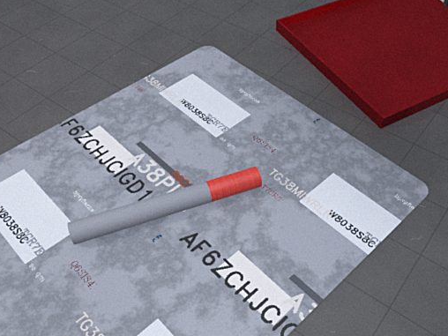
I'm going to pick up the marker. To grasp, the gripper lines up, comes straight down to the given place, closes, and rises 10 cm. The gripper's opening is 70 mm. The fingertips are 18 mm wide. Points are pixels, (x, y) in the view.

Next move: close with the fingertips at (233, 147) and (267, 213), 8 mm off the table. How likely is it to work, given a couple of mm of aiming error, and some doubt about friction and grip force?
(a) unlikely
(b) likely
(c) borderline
b
